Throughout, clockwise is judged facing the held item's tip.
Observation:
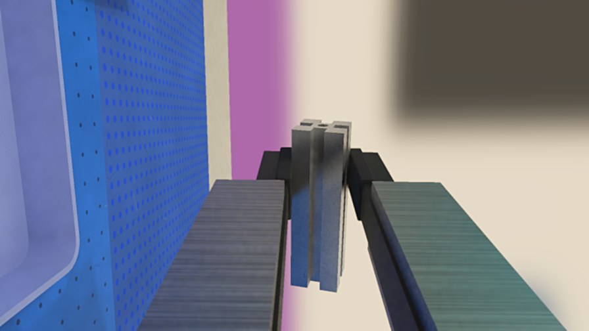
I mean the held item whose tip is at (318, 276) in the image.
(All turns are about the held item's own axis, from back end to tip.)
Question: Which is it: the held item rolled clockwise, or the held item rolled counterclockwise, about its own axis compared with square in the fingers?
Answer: counterclockwise
